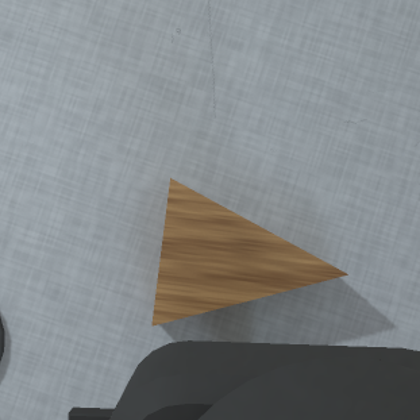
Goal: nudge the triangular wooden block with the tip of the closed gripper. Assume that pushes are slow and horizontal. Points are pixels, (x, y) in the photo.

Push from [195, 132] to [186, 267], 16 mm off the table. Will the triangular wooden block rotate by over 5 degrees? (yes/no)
yes
